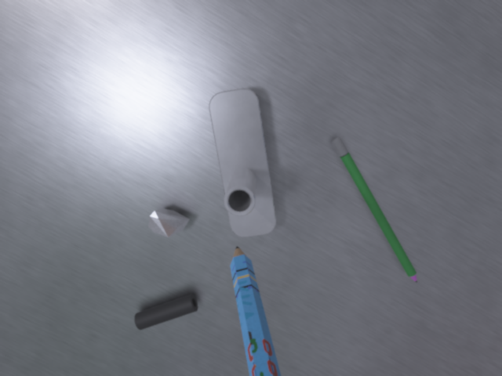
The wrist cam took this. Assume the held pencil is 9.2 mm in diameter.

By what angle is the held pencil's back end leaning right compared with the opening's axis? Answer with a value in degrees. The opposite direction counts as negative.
12
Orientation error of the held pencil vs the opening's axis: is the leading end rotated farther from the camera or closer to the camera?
closer
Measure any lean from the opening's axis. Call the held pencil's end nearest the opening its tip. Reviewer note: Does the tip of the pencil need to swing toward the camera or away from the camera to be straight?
The tip needs to swing 11° away from the camera.
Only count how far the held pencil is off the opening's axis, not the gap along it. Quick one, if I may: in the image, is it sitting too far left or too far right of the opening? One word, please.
right
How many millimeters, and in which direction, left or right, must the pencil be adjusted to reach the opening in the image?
2 mm, left
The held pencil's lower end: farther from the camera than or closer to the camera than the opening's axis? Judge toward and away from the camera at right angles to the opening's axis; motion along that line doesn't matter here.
farther
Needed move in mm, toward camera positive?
3 mm
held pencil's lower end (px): (237, 247)
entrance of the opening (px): (239, 201)
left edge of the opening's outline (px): (228, 199)
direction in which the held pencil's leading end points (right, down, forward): [-0.16, -0.46, 0.87]
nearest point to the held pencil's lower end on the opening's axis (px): (233, 239)
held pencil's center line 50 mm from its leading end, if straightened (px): (228, 309)
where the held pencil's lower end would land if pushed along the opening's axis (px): (242, 207)
